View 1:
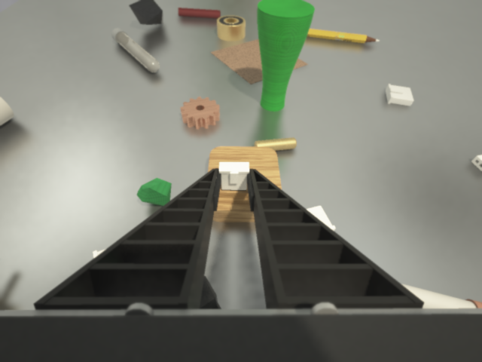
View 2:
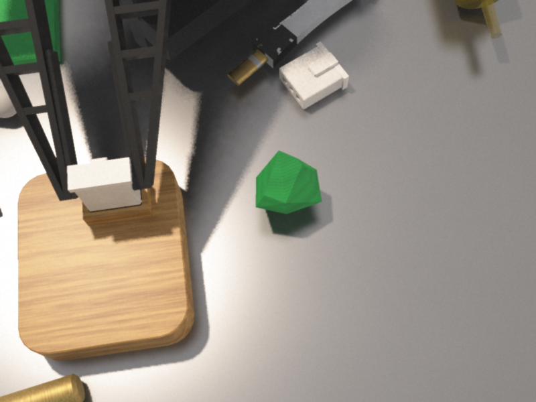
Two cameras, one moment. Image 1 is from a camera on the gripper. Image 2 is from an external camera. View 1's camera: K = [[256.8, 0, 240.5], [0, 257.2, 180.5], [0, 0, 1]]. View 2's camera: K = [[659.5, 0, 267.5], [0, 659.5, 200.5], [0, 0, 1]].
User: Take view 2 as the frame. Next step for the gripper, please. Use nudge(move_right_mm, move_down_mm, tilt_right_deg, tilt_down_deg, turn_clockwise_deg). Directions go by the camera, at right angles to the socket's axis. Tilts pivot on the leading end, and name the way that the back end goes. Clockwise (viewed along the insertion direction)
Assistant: nudge(0.0, 0.0, 0, 0, 0)
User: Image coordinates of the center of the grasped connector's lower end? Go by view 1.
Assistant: (234, 185)
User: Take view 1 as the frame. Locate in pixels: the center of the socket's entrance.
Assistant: (234, 186)
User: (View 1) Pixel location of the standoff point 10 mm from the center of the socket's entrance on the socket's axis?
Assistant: (234, 175)
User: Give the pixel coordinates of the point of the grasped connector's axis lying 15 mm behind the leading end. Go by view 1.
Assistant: (234, 170)
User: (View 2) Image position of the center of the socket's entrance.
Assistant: (114, 198)
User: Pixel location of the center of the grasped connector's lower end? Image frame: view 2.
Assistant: (114, 197)
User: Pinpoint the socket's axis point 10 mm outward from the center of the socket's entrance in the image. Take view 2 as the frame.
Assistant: (106, 185)
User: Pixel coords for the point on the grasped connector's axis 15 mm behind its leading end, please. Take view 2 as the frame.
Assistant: (101, 177)
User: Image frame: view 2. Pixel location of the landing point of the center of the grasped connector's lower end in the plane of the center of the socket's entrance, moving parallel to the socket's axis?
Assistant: (114, 198)
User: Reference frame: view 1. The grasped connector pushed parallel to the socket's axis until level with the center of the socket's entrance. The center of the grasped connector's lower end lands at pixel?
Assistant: (234, 186)
